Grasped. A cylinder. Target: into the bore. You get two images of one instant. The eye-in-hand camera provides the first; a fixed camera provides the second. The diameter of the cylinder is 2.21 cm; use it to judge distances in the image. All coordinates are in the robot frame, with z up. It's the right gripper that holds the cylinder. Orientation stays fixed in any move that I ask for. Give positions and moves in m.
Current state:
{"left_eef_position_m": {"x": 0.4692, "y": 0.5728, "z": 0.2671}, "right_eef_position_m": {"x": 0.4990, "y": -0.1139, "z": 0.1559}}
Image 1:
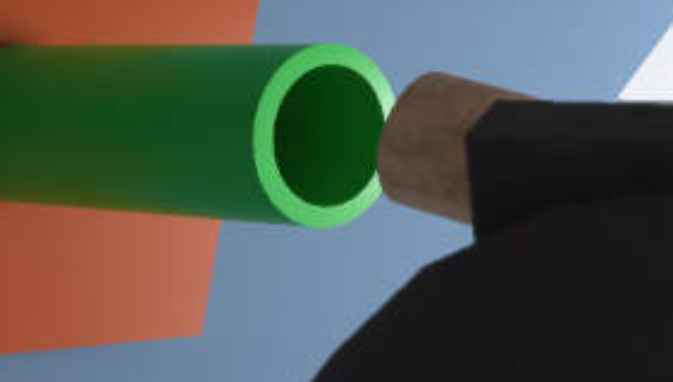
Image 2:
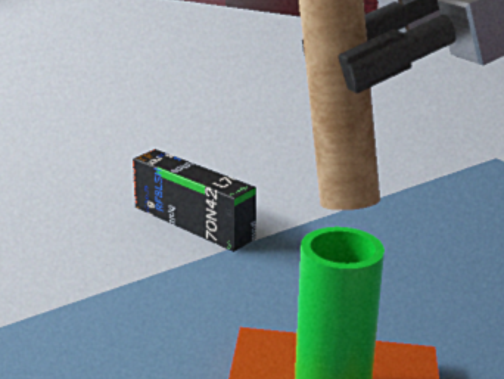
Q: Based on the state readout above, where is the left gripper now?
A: {"x": 0.4692, "y": 0.5728, "z": 0.2671}

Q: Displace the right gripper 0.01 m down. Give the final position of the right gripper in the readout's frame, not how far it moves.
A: {"x": 0.4990, "y": -0.1139, "z": 0.1459}

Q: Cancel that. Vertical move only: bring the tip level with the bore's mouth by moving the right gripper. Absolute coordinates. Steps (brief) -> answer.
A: Now at {"x": 0.4990, "y": -0.1139, "z": 0.1559}
Move by {"x": 0.0000, "y": 0.0000, "z": -0.0196}
x: 0.4990 + 0.0000 = 0.4990
y: -0.1139 + 0.0000 = -0.1139
z: 0.1559 - 0.0196 = 0.1363
=> {"x": 0.4990, "y": -0.1139, "z": 0.1363}
